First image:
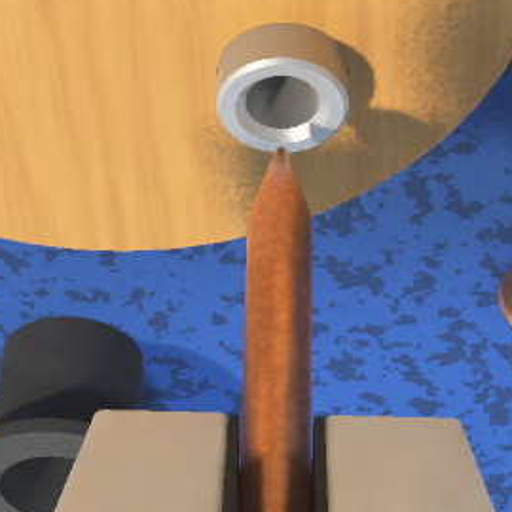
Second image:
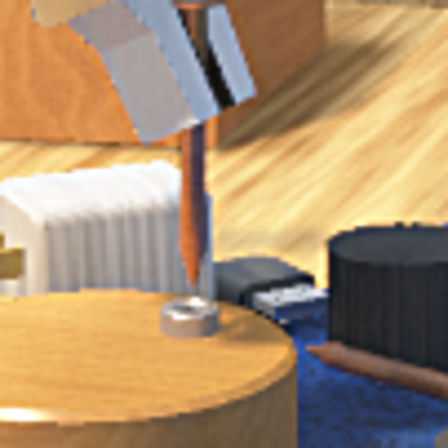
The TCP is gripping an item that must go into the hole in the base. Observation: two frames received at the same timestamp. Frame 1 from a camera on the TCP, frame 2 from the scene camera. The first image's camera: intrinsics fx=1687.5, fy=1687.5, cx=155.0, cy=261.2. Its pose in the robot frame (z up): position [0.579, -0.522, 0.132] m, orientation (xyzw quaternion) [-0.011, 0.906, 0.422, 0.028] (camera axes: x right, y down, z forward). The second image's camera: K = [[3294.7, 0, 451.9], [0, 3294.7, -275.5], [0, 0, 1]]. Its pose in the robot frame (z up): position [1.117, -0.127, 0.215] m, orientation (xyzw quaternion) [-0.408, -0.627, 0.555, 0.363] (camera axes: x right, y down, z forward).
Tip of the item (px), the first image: (281, 149)
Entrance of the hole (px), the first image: (282, 109)
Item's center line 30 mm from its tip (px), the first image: (276, 447)
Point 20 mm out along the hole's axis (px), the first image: (279, 290)
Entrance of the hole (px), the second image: (190, 306)
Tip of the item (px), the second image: (193, 286)
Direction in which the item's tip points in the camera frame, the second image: [-0.01, 0.99, 0.12]
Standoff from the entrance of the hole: 4 mm
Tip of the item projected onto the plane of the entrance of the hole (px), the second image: (193, 306)
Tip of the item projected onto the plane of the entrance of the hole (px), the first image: (281, 115)
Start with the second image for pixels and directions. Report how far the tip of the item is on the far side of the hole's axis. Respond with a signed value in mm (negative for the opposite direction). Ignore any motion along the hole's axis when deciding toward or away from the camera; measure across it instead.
0
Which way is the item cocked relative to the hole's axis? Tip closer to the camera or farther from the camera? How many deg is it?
0 degrees
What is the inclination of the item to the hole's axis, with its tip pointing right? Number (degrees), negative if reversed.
0
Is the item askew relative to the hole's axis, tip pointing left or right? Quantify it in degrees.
0 degrees
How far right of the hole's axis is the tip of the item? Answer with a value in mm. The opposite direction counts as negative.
1
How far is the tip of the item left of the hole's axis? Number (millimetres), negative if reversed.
-1
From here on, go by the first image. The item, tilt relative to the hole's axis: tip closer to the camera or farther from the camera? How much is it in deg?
Closer, 1 degree
